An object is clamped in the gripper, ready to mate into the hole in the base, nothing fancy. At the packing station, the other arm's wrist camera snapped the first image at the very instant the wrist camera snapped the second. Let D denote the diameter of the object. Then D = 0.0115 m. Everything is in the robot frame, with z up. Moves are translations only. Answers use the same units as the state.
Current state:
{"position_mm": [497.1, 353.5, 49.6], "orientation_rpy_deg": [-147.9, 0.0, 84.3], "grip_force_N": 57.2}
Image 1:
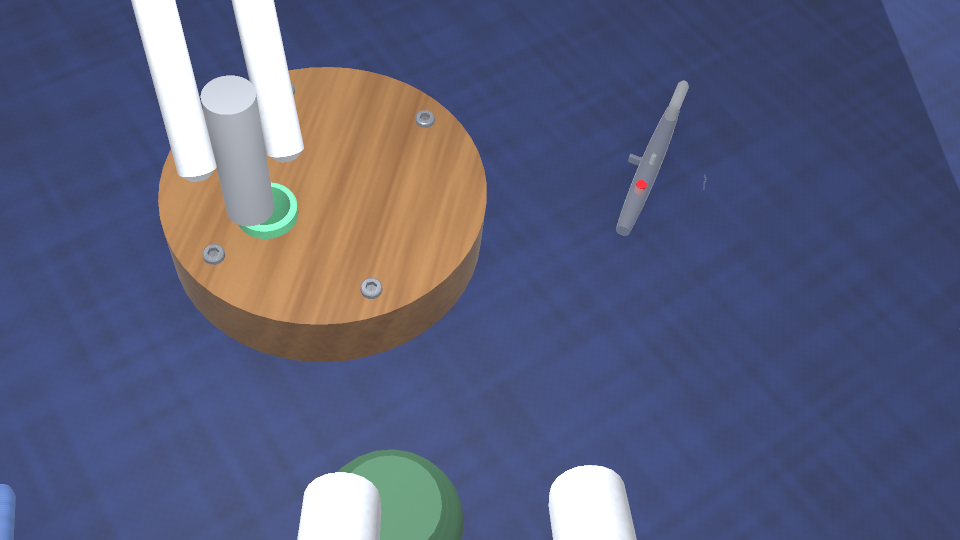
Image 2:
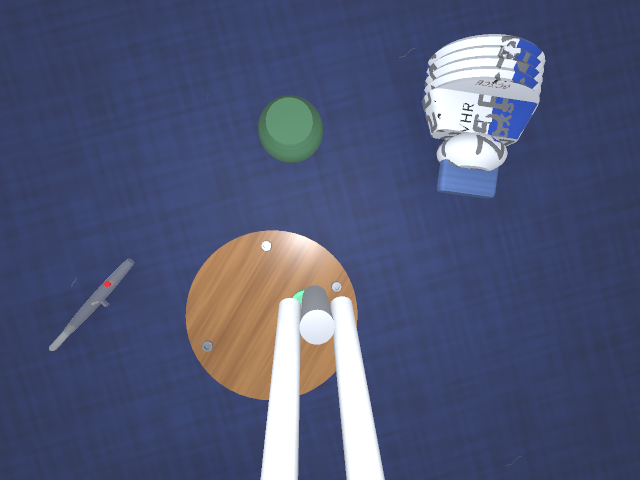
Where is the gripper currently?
[497.1, 353.5, 49.6]
